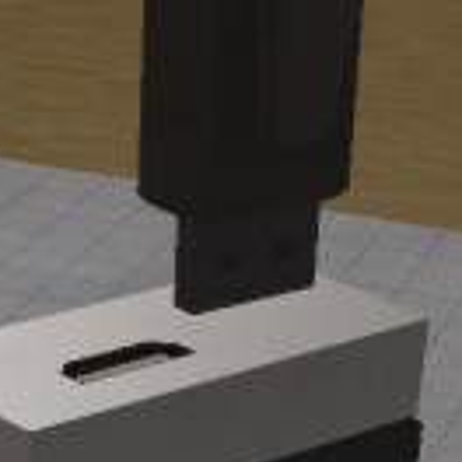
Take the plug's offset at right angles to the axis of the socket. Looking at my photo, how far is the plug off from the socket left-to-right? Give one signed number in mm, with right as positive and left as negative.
+10.0 mm
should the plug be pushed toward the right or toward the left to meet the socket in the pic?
toward the left
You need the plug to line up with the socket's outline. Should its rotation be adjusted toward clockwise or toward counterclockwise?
It should be adjusted toward counterclockwise.
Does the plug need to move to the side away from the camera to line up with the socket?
Yes
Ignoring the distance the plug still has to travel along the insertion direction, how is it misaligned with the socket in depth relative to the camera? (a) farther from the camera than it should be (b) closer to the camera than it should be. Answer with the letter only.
b
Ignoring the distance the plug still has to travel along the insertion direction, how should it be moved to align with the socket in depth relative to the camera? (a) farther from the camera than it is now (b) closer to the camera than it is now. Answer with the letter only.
a
